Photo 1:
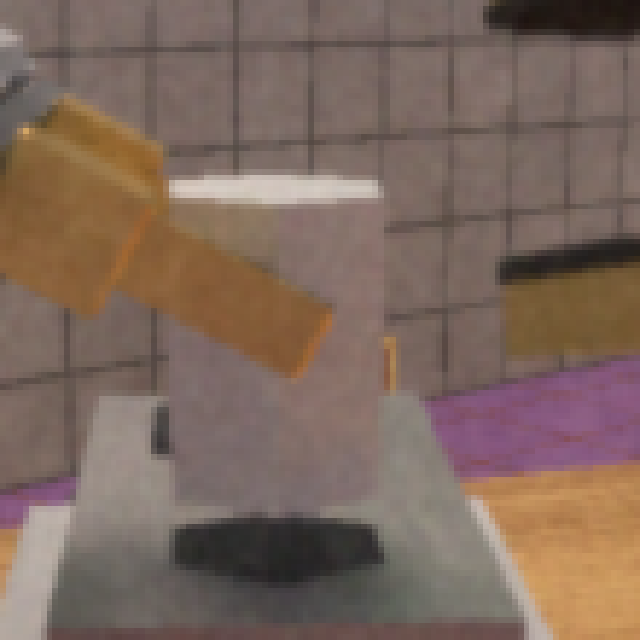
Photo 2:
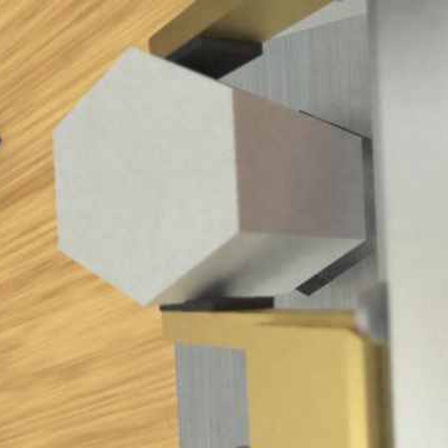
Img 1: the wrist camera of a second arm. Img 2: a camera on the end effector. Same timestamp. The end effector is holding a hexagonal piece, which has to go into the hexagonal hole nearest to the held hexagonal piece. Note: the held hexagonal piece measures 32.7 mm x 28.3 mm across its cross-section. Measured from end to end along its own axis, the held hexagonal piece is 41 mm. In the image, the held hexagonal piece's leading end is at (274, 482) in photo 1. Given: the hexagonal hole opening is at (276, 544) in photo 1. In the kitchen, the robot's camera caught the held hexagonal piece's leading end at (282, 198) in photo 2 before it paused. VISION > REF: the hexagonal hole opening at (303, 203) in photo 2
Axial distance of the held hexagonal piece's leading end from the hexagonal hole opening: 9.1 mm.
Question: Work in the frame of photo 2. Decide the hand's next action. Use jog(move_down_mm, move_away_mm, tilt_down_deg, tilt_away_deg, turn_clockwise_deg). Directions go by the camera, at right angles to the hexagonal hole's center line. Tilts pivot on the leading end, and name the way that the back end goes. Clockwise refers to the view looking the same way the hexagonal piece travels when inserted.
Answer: jog(0.2, 0.2, 0, 0, 0)
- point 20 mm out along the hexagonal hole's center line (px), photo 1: (275, 406)
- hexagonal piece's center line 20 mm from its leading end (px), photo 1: (273, 341)
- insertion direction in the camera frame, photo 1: [-0.02, 0.97, 0.24]
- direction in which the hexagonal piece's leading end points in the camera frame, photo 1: [-0.03, 0.97, 0.24]
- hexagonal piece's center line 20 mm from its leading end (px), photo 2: (222, 189)
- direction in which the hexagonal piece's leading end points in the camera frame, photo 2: [0.60, -0.04, 0.80]
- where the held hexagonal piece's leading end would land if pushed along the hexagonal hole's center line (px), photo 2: (304, 202)
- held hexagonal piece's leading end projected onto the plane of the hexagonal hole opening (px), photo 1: (274, 545)
